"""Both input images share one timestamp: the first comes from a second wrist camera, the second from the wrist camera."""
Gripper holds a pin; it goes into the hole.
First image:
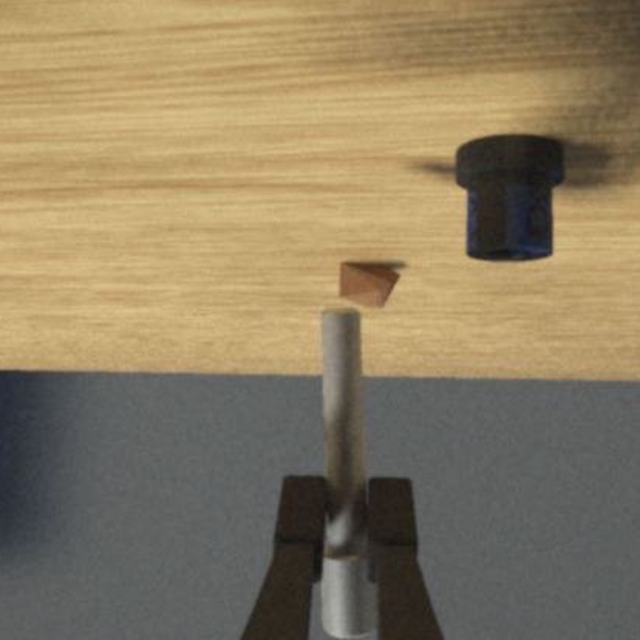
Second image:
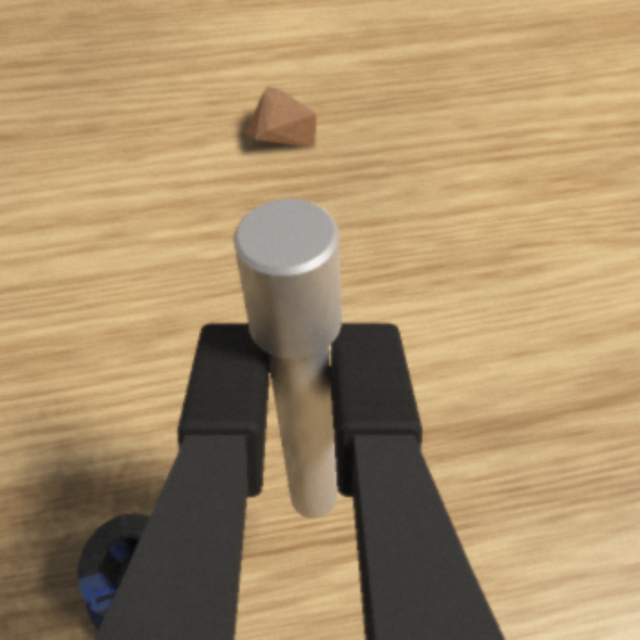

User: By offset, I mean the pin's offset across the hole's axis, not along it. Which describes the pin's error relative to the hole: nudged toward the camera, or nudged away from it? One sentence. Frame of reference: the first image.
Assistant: It's nudged away from the camera.
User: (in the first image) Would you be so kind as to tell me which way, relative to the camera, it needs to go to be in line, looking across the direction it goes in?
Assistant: Toward the camera
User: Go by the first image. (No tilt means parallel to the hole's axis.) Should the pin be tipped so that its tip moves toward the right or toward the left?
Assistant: Its tip should move toward the right.
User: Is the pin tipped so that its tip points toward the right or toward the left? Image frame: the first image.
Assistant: Its tip points toward the left.
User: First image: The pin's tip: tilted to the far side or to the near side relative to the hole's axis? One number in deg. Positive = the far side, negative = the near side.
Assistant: -8
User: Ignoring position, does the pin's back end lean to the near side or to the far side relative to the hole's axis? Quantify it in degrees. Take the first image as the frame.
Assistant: Far side, 8 degrees
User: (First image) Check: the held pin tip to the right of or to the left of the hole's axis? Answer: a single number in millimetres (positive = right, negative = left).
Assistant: -30
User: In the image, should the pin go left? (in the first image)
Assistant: No
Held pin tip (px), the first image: [340, 308]
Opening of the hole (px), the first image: [509, 254]
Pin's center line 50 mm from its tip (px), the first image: [349, 585]
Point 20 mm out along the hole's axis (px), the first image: [509, 370]
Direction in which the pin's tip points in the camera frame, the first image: [-0.03, -1.00, -0.01]
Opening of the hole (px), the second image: [126, 563]
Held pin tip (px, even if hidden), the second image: [314, 497]
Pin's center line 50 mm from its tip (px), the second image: [291, 282]
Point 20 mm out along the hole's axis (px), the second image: [97, 530]
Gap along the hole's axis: 9 mm
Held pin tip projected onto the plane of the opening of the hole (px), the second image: [313, 514]
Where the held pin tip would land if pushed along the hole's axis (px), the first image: [342, 257]
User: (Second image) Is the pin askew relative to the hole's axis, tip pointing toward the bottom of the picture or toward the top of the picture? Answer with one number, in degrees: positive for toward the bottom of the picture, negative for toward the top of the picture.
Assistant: 8
